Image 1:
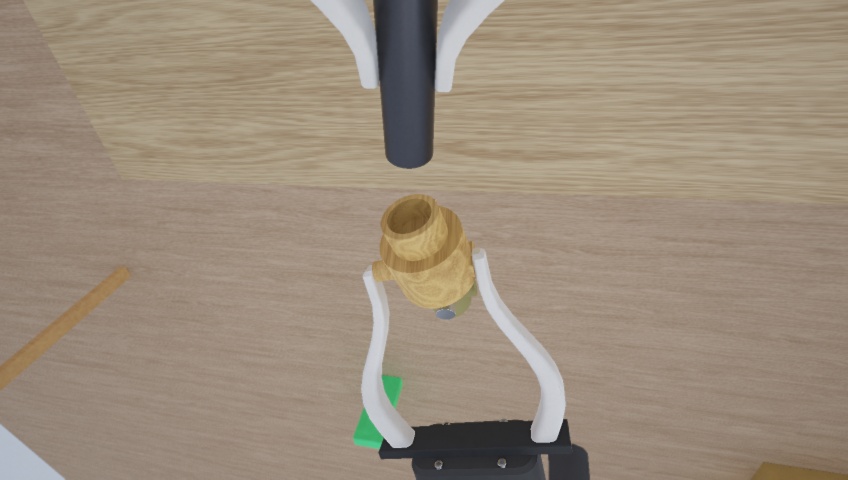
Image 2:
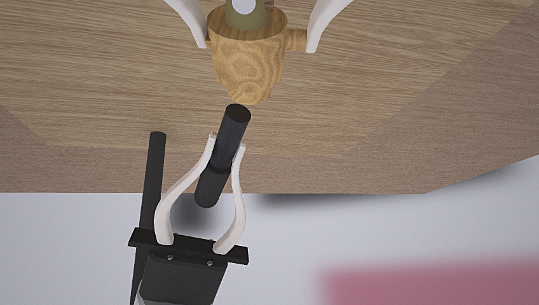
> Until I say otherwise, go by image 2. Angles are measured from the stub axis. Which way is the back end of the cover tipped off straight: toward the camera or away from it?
The back end is tipped toward the camera.

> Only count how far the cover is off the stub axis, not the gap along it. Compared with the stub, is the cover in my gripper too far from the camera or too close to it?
It's too close to the camera.

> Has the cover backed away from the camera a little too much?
No

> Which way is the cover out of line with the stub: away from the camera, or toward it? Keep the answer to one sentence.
It is out of line toward the camera.

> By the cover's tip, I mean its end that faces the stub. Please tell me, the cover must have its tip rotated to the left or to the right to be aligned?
To the left.
